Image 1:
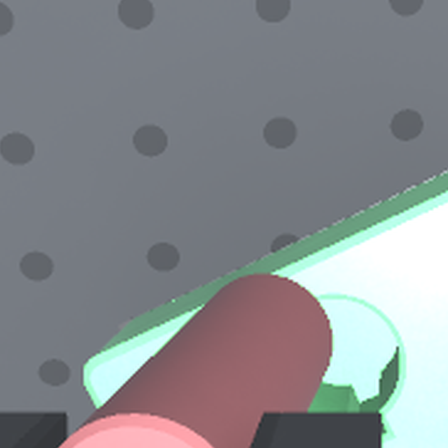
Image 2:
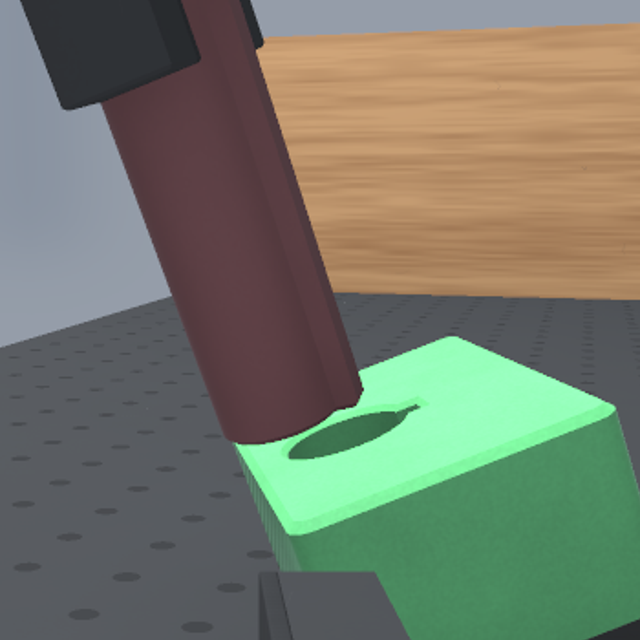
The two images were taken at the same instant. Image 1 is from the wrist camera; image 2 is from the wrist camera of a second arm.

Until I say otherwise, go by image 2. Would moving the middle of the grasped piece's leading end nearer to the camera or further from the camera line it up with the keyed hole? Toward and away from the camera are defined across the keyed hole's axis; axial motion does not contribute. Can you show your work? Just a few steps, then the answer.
Image 2: tip at [284, 419], keyed hole at [343, 431]
Image 1: tip at [266, 339], keyed hole at [334, 365]
Let g be the gap along the axis, d the offset away from image 2's camera, and s the offset to the right in image 2
s ≈ -8.8 mm
In image 2 it looks 5.2 mm out along the axis: 0.96 g + 0.27 d + 0.01 s = 5.2
In image 1 it looks -10.9 mm across the axis (right is positive): 0.86 d + 0.51 s = -10.9
Solving: g = 7.6 mm, d = -7.5 mm
=> Further

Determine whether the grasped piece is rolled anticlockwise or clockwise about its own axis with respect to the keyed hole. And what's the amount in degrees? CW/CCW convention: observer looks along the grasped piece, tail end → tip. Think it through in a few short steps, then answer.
Across its tip, its midline runs from [223, 432] to [347, 404]
Matched to the keyed hole, that would run from [222, 442] to [346, 395]
So it's rolled about 25° clockwise
=> Clockwise, 25°

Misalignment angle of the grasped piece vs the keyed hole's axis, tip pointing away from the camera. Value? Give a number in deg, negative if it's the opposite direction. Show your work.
If it were straight, the grasped piece would be seen about 76° from end-on
It's seen about 71° from end-on
Its tail end leans 76 - 71 = 5° nearer to the camera, so its tip points further from the camera
=> 5

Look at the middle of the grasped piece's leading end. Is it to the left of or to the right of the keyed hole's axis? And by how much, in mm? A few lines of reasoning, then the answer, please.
Tip at [284, 419], keyed hole at [343, 431]
Gap along the axis ≈ 7.5 mm
Pushed straight in, it lands at [299, 459]
Its miss has a component of 51.7 px to the left
Scale that way ≈ 5.89 px/mm
Offset = 51.7 / 5.89 = 8.8 mm
=> Left, 8.8 mm

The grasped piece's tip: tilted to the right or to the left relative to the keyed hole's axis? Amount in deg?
Left, 1°

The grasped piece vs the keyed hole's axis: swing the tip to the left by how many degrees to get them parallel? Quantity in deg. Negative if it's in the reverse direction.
-1

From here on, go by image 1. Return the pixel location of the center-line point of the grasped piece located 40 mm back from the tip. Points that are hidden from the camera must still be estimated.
[207, 421]

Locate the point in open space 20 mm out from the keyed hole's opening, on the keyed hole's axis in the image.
[327, 397]

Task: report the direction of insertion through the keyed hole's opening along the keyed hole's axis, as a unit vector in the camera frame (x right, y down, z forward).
[0.00, -0.19, 0.98]

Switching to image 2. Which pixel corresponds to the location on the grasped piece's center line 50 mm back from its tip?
[181, 125]

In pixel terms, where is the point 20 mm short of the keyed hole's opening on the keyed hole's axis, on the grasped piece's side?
[306, 323]

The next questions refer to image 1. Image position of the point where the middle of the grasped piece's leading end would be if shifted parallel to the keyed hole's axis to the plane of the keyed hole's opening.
[271, 329]
